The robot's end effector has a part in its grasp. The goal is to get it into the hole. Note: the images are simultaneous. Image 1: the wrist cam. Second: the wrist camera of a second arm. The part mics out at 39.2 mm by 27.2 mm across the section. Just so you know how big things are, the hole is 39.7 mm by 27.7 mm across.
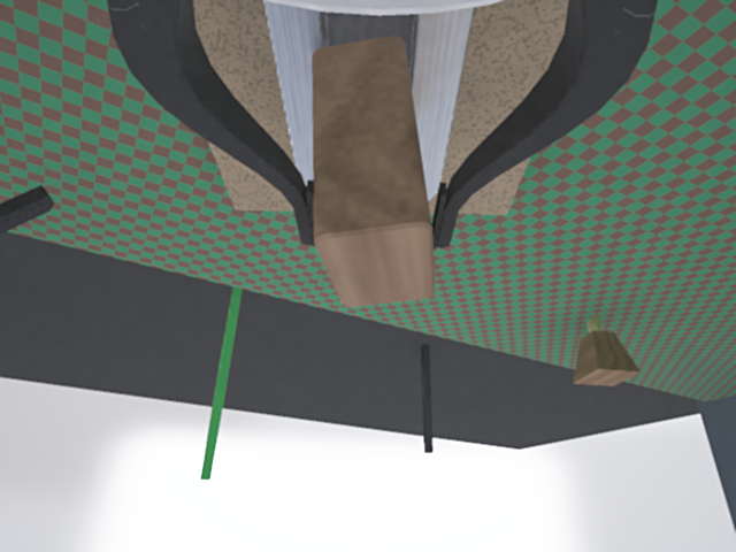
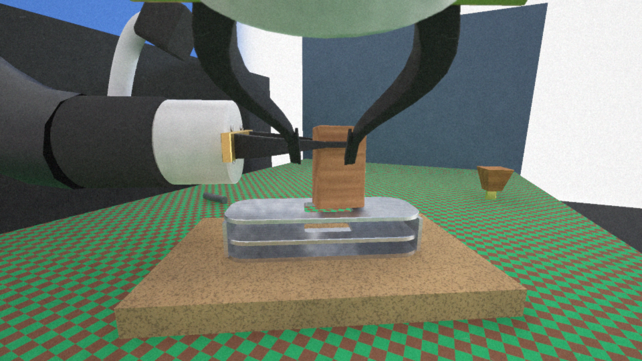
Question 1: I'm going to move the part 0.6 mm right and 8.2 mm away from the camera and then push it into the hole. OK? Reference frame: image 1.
No. That move goes the wrong way. Swing the part's back end 5° left, pivoting on its tip. Roll it 8° clockwise, as seen from its back end. Move the part 0.6 mm right and 8.2 mm toward the camera. Then slide it straight in.
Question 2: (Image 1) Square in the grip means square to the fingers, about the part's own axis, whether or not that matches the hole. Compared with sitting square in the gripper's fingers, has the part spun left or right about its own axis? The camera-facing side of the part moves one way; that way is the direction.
Left
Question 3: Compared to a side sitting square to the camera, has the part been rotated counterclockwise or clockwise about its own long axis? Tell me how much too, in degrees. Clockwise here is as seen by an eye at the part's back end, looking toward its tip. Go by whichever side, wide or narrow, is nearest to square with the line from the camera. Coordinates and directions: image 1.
Counterclockwise, 5°
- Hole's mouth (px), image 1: (368, 68)
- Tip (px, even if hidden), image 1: (366, 94)
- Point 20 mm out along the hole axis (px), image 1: (367, 116)
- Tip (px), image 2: (337, 205)
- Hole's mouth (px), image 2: (327, 206)
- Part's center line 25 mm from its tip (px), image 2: (338, 175)
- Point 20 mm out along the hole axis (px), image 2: (328, 183)
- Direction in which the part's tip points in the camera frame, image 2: [-0.01, 0.99, 0.12]
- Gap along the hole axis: 1.5 mm
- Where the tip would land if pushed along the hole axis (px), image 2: (337, 206)
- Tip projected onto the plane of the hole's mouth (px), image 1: (366, 90)
